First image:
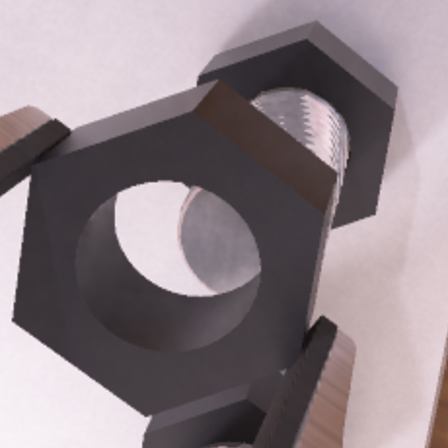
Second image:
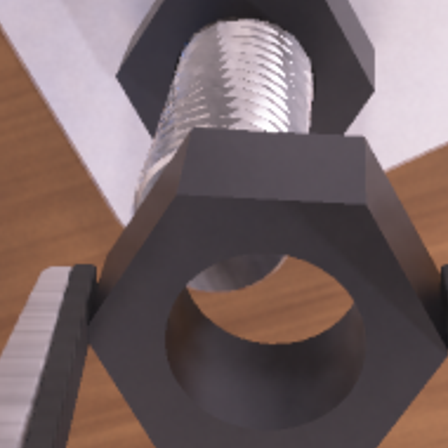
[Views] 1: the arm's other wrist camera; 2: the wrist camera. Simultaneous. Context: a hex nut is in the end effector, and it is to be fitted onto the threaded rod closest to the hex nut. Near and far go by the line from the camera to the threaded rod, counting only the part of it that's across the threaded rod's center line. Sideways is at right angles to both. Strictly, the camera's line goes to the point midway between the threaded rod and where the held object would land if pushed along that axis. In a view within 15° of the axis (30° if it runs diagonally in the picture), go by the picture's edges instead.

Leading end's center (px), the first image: [198, 219]
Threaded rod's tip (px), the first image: [250, 236]
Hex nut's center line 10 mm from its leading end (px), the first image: [176, 254]
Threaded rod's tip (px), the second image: [214, 222]
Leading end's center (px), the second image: [273, 263]
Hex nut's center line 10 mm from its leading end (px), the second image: [267, 320]
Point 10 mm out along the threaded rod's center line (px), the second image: [203, 274]
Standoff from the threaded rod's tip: 6.4 mm
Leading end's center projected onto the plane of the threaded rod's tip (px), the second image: [277, 230]
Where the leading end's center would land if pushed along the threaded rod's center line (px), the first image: [209, 199]
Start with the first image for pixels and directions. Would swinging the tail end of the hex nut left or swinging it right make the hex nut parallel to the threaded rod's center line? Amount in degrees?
1° right
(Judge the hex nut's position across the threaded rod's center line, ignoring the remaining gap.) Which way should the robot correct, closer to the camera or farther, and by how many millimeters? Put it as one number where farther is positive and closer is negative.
+1.9 mm
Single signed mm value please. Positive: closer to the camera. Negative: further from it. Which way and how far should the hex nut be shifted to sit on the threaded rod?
-1.9
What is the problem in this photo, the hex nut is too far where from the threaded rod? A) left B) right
A
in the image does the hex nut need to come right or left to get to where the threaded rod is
right
